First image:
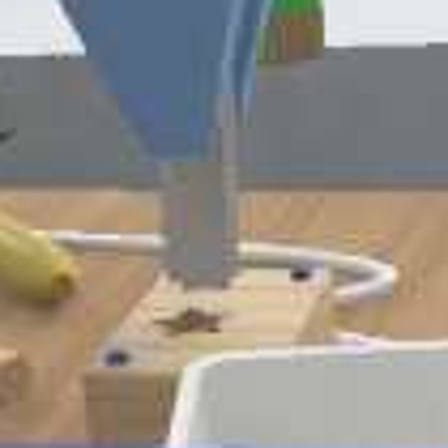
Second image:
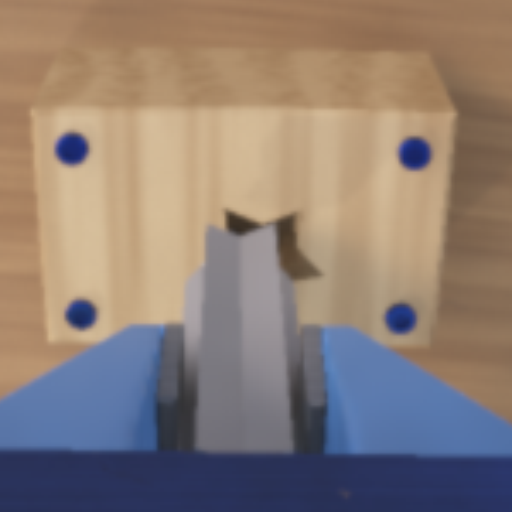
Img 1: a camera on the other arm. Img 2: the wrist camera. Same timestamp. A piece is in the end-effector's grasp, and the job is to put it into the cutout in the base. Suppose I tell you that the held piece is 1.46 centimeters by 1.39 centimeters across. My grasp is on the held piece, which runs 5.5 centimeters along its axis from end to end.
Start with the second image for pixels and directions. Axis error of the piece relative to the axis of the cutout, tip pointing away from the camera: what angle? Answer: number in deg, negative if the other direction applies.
2

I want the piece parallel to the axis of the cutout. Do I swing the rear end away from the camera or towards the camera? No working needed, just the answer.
away
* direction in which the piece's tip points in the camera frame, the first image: [0.07, 0.90, 0.42]
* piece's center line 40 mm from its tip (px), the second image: (242, 421)
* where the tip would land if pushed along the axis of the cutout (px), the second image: (240, 242)
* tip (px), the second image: (239, 265)
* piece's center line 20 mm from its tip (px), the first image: (198, 181)
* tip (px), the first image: (204, 280)

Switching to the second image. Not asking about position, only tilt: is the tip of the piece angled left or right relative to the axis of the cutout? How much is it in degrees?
left, 1 degree
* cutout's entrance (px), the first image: (192, 322)
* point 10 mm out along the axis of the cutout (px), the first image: (187, 273)
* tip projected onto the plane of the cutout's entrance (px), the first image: (207, 316)

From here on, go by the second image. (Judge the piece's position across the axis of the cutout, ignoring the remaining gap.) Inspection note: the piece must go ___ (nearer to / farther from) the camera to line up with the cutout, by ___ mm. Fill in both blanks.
Farther from, 2.3 mm
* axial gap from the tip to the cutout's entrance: 7.4 mm

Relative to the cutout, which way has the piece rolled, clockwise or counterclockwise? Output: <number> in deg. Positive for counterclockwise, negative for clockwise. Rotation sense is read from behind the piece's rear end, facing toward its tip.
0
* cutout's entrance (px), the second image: (262, 257)
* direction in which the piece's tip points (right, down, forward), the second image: [-0.01, -0.54, 0.84]

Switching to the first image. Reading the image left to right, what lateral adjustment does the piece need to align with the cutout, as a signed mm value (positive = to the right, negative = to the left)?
-3.0 mm

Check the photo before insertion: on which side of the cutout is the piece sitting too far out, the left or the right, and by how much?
The right, 3.0 mm
